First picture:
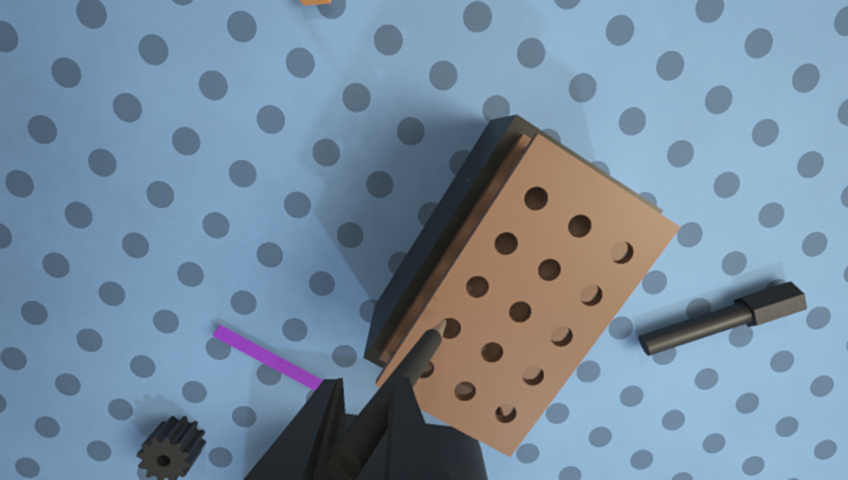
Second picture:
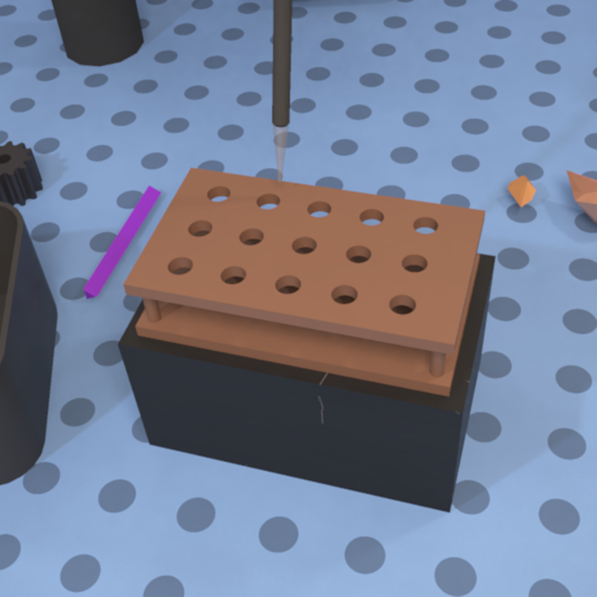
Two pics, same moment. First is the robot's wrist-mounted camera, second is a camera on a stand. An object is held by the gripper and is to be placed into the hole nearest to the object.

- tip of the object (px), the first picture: [444, 321]
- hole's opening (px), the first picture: [449, 328]
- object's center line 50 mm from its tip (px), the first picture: [413, 365]
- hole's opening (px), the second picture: [268, 201]
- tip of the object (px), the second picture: [279, 181]
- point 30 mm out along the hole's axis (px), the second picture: [261, 137]
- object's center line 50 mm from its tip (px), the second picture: [282, 50]
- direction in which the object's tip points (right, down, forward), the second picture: [-0.03, 0.85, 0.52]
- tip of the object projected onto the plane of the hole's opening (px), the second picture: [280, 194]
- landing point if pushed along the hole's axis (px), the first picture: [443, 315]

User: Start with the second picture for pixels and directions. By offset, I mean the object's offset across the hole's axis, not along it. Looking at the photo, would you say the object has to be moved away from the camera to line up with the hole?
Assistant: No

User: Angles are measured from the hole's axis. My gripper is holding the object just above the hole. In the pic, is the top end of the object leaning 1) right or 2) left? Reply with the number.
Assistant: 1

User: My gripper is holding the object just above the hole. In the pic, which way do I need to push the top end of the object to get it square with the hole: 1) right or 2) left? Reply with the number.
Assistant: 2

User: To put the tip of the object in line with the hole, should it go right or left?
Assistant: left

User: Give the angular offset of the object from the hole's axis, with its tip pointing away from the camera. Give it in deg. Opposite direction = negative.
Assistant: -15

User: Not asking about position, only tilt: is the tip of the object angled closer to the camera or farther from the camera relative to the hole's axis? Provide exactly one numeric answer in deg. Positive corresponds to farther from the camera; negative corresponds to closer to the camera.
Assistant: -15

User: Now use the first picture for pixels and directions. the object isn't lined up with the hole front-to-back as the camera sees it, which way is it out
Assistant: forward, toward the camera
